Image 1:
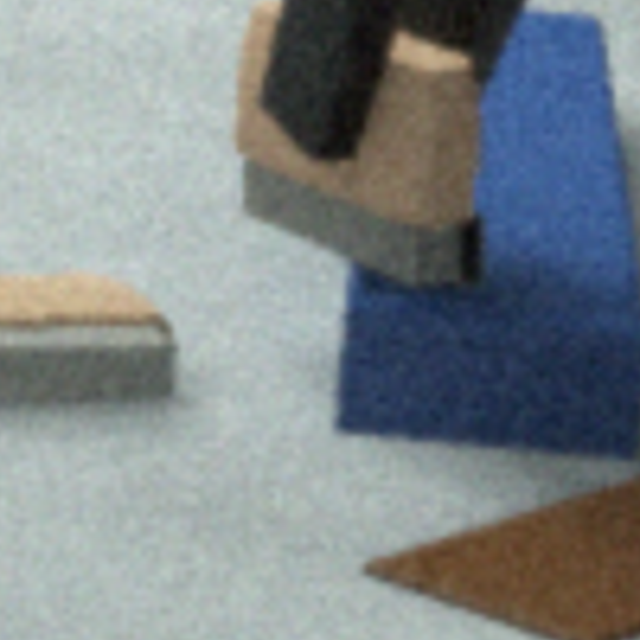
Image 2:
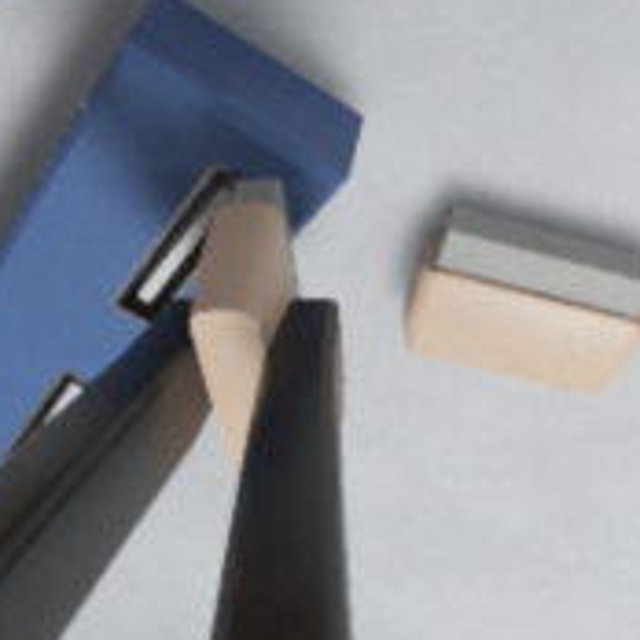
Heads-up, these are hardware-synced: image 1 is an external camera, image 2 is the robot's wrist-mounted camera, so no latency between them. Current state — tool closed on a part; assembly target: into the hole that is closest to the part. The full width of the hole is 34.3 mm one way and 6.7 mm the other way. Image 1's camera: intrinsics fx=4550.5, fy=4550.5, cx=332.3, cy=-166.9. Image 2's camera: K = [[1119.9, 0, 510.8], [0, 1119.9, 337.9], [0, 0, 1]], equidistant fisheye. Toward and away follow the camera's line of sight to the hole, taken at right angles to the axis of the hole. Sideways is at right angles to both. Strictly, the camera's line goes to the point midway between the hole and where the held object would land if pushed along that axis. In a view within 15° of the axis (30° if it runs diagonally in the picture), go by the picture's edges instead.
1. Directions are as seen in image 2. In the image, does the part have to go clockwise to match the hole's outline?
Yes.
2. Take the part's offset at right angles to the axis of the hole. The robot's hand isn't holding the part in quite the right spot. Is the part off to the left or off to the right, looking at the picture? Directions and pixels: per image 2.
It's off to the right.
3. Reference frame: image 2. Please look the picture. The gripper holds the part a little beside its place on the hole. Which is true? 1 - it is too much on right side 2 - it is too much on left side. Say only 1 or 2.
1
